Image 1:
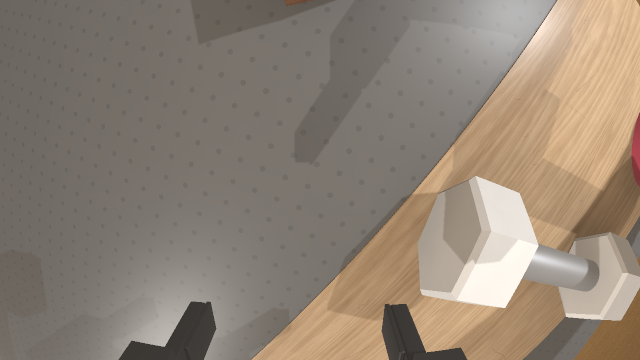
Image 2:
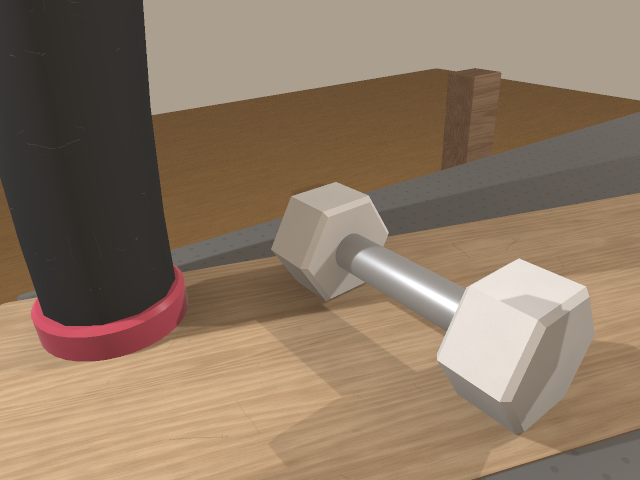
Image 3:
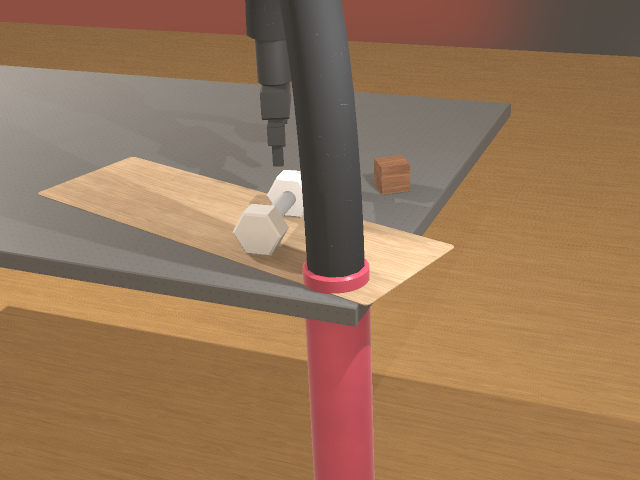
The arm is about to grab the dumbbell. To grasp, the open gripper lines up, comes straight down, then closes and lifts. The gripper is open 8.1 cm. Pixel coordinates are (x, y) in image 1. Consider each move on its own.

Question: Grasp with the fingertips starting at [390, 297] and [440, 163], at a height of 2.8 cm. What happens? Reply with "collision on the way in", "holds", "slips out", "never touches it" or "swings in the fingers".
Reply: never touches it

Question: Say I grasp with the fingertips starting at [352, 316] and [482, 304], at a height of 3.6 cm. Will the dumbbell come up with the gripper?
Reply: No.
